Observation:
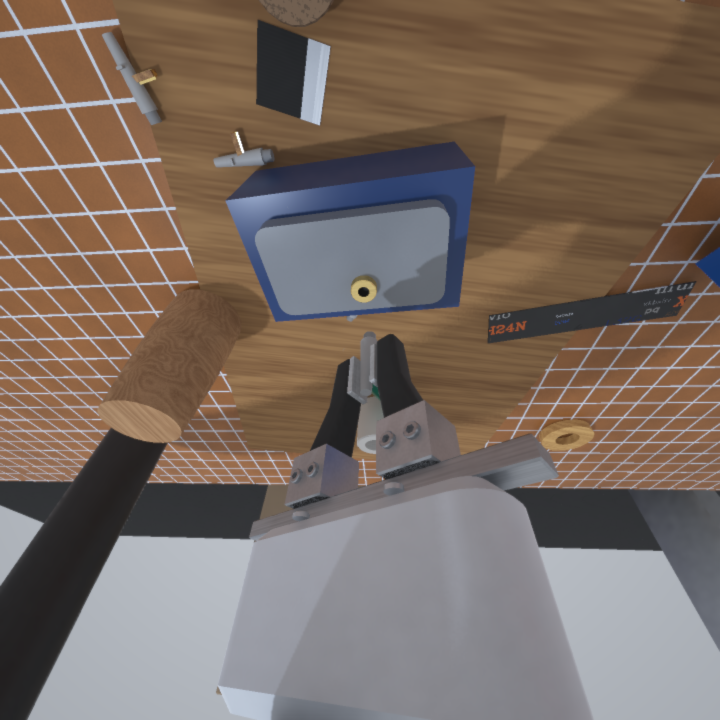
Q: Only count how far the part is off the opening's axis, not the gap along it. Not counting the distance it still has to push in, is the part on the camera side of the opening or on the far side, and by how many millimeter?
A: On the far side, 6 mm.
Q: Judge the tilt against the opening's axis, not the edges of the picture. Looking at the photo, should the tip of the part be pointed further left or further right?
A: It should be pointed further left.
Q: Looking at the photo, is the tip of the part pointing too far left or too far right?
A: It's pointing too far right.
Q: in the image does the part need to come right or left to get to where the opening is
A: left
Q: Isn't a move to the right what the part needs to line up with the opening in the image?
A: No
